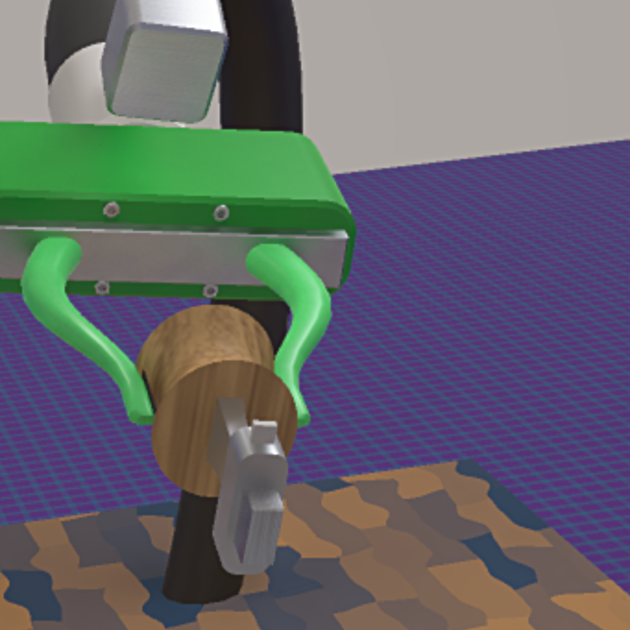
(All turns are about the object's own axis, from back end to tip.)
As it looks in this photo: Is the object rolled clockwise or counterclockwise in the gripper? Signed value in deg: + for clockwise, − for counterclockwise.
2
